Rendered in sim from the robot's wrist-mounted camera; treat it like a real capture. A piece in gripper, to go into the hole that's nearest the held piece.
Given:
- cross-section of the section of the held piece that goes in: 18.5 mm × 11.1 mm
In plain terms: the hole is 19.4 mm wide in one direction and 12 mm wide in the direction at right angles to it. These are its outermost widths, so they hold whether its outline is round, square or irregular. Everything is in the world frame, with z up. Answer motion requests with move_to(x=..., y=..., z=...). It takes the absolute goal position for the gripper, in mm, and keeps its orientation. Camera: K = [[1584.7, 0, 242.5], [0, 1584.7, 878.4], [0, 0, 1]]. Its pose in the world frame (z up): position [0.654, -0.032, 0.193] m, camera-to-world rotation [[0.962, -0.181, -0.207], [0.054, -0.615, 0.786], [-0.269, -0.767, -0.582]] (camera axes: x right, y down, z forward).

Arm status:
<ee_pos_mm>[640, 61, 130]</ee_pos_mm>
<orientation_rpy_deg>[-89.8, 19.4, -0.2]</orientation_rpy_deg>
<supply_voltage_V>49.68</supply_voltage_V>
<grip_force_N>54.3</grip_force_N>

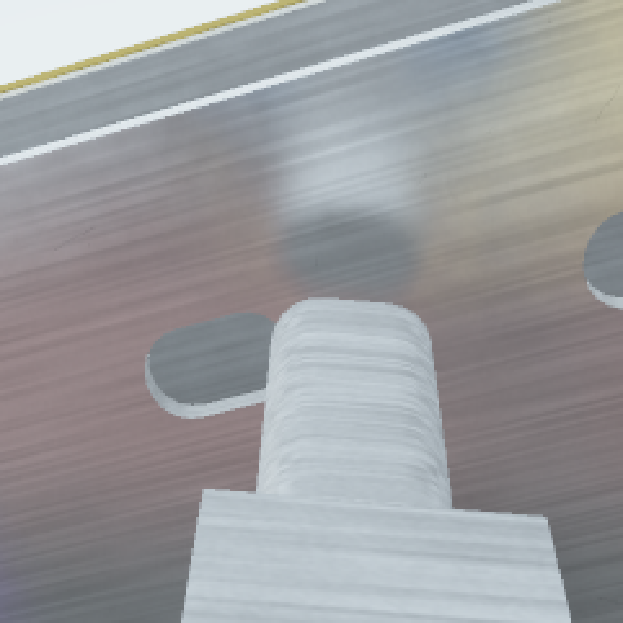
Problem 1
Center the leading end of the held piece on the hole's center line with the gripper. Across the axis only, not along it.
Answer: move_to(x=622, y=61, z=126)
